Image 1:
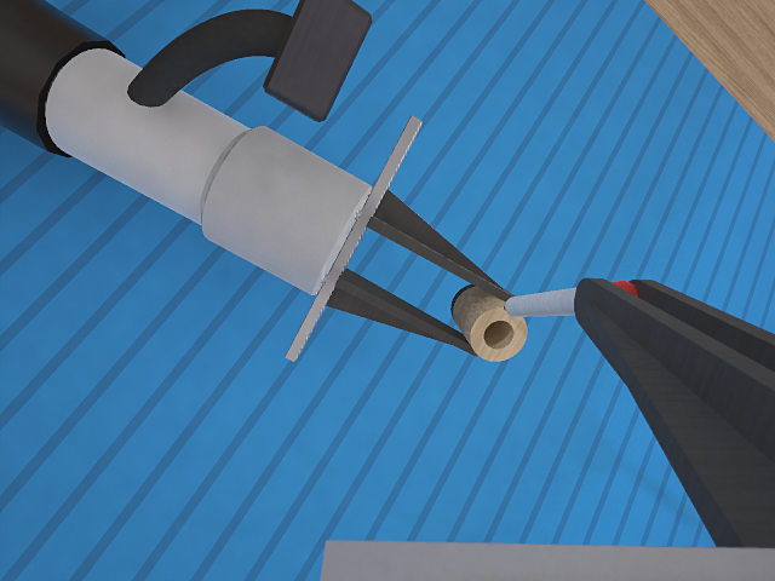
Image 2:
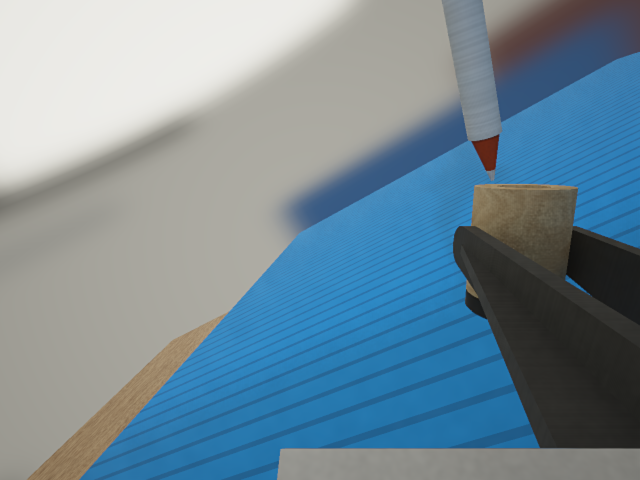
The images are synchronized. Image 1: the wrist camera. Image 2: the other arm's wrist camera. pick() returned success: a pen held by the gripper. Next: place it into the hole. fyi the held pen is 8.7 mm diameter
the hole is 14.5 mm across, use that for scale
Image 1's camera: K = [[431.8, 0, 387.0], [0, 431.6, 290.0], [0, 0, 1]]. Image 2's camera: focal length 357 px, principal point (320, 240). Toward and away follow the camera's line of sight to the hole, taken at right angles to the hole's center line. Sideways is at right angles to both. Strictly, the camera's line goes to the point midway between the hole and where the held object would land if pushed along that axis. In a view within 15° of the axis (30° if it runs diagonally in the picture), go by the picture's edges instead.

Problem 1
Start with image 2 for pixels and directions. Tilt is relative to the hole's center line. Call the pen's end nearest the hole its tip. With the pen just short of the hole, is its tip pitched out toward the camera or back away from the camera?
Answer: Back away from the camera
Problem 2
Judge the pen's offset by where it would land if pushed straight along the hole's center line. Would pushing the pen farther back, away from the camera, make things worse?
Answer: No
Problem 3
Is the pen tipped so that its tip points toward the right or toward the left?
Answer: Its tip points toward the right.
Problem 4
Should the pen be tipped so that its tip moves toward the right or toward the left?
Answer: Its tip should move toward the left.
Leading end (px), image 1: (503, 307)
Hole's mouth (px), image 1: (498, 335)
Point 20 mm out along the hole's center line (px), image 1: (514, 353)
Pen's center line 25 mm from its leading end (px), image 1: (526, 305)
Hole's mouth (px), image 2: (523, 186)
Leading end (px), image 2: (492, 180)
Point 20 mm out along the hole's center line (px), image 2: (530, 118)
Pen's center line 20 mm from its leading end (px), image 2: (480, 110)
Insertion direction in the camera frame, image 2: [0.01, 0.98, 0.21]
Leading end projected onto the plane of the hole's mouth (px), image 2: (491, 188)
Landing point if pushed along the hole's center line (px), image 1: (502, 306)
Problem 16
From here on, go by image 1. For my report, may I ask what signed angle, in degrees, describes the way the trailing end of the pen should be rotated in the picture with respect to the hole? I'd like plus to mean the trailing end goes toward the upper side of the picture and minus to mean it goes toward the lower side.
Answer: -21.3°
